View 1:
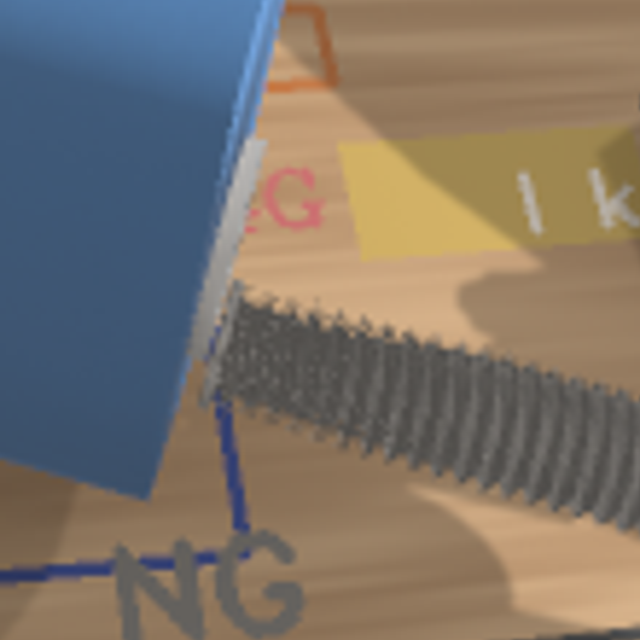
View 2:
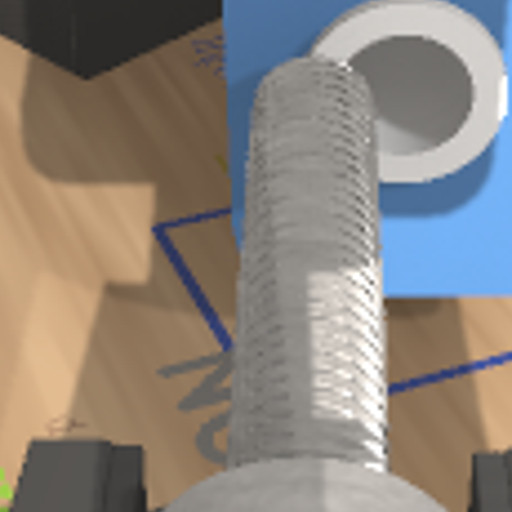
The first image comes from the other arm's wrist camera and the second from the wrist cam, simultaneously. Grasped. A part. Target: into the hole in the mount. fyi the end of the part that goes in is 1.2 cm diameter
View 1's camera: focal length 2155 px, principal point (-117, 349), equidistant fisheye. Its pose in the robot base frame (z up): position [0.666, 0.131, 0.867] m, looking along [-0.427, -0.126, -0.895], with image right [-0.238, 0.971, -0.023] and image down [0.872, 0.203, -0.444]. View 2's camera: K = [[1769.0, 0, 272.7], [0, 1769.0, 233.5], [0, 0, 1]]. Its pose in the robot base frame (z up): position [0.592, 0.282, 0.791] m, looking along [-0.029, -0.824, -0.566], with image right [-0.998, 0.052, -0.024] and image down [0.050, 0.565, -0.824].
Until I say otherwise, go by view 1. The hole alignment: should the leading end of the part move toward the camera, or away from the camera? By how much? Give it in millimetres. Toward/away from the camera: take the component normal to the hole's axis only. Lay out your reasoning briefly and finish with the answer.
View 1: tip at (215, 343), hole at (236, 251)
View 2: tip at (313, 107), hole at (404, 96)
Let g be the gap along the axis, d the offset away from view 1's camera, and s the offset downward in view 1
s ≈ 8.0 mm
In view 1 it looks 0.3 mm out along the axis: 1.0 g + 0.01 d = 0.3
In view 2 it looks 0.4 mm out along the axis: 0.5 g + 0.79 d + 0.36 s = 0.4
Solving: g = 0.3 mm, d = -3.4 mm
Answer: Away, 3.4 mm

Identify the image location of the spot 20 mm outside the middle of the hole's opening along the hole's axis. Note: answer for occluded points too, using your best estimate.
(460, 315)

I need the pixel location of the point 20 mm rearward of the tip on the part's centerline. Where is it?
(442, 408)

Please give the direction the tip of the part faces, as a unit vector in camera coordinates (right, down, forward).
[-0.95, -0.27, 0.16]

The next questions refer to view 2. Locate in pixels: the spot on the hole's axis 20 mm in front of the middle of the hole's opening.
(412, 213)

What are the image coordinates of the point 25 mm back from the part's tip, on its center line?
(311, 258)

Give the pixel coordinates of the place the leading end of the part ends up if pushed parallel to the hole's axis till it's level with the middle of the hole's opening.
(313, 105)

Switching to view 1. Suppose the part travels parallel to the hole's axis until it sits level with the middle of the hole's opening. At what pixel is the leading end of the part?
(210, 342)
